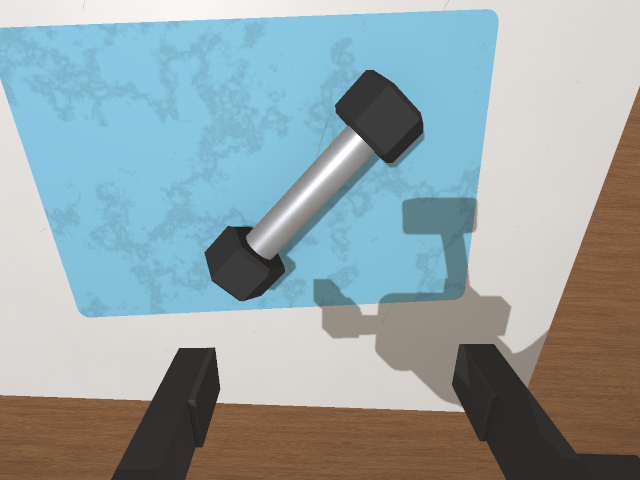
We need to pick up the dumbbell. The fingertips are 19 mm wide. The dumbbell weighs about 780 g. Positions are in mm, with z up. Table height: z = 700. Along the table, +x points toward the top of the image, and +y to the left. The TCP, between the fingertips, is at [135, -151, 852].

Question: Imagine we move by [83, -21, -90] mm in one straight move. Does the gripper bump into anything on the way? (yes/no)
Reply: no

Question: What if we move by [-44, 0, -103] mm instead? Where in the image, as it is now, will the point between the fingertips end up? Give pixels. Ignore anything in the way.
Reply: [325, 312]

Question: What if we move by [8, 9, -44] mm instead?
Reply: [310, 287]
